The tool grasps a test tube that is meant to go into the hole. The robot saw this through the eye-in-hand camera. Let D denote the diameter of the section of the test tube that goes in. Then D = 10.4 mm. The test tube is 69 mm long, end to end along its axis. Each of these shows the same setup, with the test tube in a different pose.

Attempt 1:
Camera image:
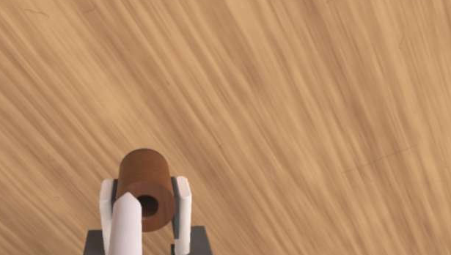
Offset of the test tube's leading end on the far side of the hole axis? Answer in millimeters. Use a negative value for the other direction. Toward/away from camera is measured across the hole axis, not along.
-6.0
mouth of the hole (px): [145, 207]
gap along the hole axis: 0.2 mm

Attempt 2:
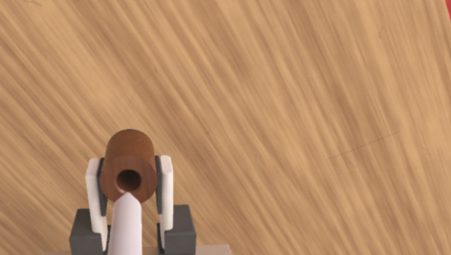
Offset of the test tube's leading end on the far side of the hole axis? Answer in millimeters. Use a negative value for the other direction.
0.0
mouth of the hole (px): [128, 181]
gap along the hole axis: 11.2 mm
